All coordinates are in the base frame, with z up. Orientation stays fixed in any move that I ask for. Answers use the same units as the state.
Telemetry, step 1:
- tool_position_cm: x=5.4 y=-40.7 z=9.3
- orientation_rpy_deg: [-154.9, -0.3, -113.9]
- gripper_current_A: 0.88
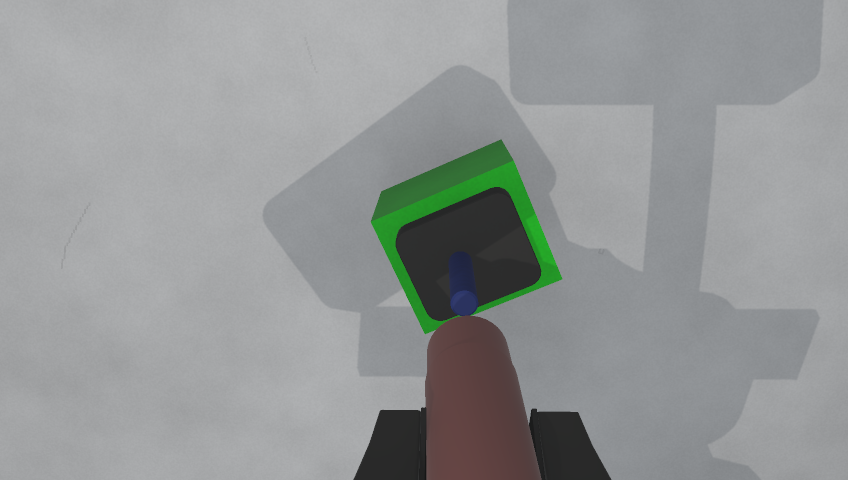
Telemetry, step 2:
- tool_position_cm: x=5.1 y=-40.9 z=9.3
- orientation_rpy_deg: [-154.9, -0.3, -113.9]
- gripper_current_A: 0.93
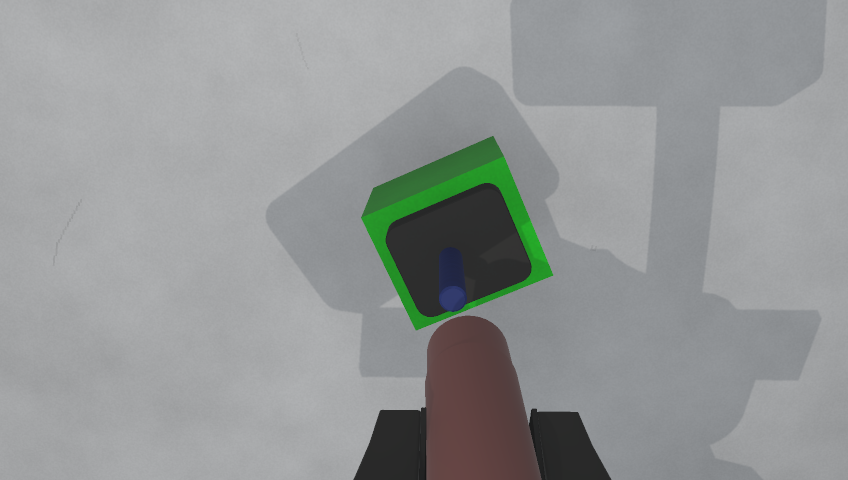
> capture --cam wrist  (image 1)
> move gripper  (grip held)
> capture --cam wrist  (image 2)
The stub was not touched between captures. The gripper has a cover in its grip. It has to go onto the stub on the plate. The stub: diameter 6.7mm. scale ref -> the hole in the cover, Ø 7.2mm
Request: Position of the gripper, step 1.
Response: x=5.4 y=-40.7 z=9.3
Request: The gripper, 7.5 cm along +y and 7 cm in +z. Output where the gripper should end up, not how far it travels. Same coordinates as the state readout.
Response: x=5.1 y=-33.4 z=16.3
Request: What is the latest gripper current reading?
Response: 0.93 A
